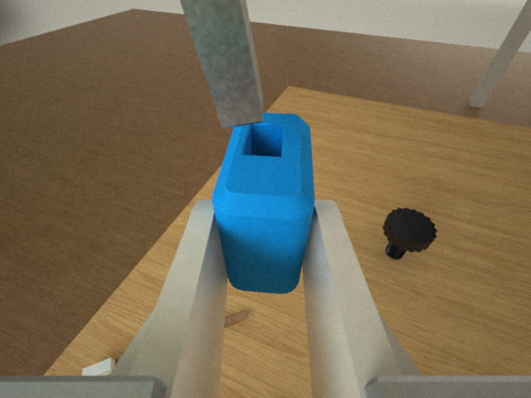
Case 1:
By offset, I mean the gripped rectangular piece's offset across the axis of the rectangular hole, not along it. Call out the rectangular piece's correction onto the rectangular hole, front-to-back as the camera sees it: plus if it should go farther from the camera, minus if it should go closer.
+1.8 mm
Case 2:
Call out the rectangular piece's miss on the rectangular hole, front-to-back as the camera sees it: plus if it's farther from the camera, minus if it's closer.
-1.8 mm
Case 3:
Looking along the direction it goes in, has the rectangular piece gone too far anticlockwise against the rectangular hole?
Yes
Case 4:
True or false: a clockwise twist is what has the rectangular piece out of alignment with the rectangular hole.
False
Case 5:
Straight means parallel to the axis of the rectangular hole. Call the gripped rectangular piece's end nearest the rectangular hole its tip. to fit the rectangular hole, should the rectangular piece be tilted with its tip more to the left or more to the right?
left
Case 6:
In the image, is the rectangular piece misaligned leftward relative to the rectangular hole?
Yes
